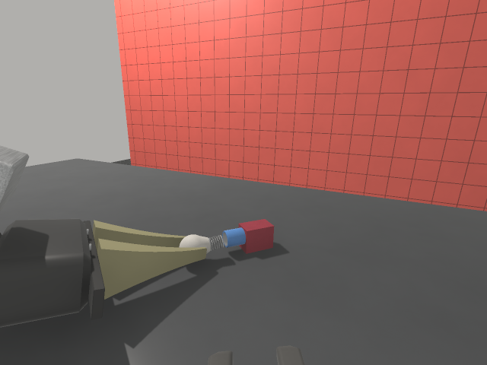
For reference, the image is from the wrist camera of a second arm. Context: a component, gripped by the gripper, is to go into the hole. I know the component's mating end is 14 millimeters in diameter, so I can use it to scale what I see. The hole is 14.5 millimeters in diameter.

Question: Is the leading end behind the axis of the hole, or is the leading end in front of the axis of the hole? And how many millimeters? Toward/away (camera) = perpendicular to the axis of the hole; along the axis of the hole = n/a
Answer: Can't tell exactly from this view: probably between 19.0 mm in front and 4.0 mm in front. I'd look again from closer, or from another side.
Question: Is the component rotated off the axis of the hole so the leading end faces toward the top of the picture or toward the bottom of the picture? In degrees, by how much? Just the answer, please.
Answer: up, 2 degrees
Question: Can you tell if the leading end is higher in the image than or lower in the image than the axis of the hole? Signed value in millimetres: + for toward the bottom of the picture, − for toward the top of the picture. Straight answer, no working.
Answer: 1.2
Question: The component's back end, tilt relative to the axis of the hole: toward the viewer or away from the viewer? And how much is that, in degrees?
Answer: away, 5 degrees
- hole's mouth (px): [225, 239]
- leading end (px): [221, 241]
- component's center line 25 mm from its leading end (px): [198, 246]
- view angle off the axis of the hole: 72 degrees
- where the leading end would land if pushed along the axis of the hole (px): [227, 240]
